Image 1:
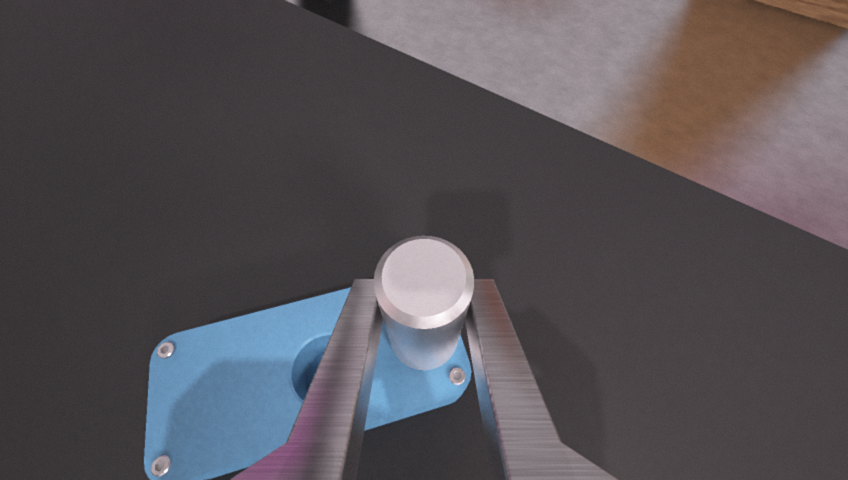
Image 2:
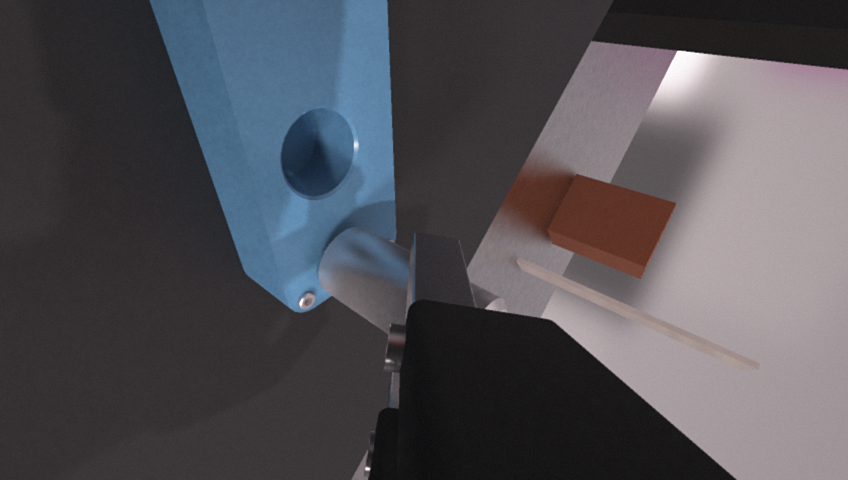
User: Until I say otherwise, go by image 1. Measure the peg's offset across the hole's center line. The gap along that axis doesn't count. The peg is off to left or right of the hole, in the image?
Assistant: Right

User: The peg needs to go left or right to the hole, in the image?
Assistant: Left

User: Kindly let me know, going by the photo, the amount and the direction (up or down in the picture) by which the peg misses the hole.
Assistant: Up, 10.3 mm
